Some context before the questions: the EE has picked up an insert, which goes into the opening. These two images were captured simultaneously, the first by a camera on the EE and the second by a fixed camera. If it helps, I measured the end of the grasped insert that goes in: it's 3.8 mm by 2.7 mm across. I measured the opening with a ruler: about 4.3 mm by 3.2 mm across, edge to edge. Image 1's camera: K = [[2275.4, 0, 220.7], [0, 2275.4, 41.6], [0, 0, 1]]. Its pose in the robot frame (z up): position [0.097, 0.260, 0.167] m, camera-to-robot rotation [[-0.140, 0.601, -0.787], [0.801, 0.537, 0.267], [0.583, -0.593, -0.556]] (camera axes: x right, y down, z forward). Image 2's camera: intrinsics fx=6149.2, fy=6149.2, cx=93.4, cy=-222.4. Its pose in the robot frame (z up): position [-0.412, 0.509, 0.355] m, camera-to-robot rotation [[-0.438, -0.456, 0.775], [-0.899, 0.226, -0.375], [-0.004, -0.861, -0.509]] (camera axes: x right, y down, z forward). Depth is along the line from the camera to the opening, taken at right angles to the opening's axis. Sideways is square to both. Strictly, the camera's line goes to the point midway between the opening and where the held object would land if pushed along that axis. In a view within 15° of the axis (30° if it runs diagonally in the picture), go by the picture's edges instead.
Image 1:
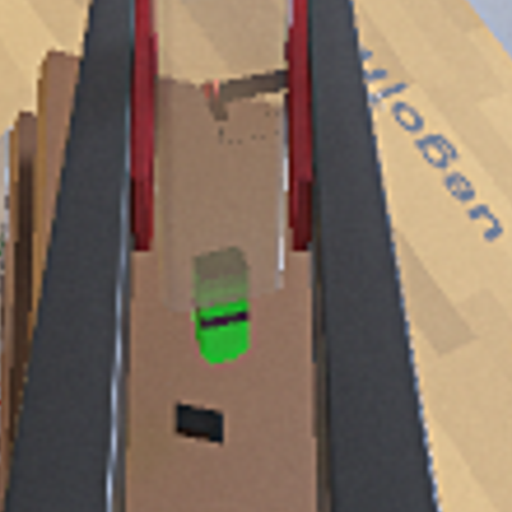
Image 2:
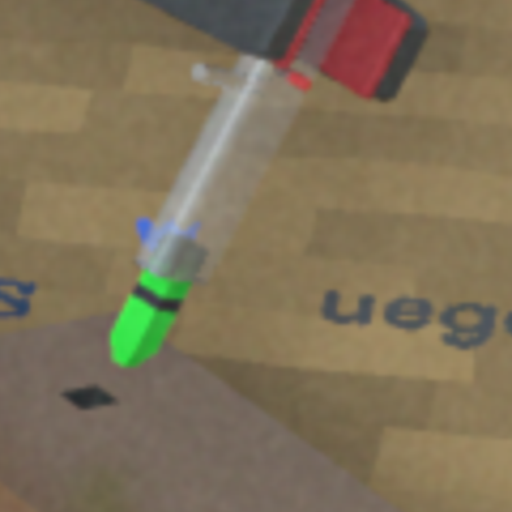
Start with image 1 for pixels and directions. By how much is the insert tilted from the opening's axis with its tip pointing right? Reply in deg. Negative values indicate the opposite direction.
19
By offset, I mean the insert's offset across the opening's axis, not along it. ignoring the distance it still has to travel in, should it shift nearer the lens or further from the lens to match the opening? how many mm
nearer the lens, 3 mm
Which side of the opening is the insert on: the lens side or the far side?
the far side
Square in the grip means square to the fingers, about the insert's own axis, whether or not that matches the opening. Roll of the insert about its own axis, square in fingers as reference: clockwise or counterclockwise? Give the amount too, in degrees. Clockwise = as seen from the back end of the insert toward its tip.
Unclear from this view: probably between 3° counterclockwise and 34° counterclockwise. I'd look again from closer, or from another side.
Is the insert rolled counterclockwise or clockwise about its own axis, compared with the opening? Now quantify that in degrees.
Can't tell exactly from this view: somewhere between 7° clockwise and 25° counterclockwise. I'd look again from closer, or from another side.
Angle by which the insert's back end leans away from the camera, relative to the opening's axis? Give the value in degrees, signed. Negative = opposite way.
-10
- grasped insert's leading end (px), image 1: x=221, y=355
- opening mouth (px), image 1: x=198, y=423
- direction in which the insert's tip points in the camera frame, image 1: [0.00, 0.71, 0.70]
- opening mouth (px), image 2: x=89, y=397
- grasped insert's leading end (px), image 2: x=123, y=363
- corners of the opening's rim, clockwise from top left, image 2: x=58, y=392, x=96, y=384, x=120, y=402, x=81, y=410
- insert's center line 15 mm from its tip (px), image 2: x=204, y=207
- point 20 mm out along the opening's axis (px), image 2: x=134, y=188
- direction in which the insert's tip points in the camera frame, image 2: [-0.45, 0.89, 0.10]
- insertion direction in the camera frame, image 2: [-0.19, 0.91, 0.36]
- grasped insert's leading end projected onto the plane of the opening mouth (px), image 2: x=111, y=415
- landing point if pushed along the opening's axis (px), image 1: x=199, y=391
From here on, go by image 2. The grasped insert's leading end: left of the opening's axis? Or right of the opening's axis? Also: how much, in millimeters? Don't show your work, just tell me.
2 mm right
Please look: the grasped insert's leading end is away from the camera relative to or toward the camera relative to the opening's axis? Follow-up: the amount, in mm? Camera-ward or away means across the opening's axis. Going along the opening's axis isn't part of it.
2 mm toward
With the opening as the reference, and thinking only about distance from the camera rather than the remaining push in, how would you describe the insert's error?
Closer to the camera than the target
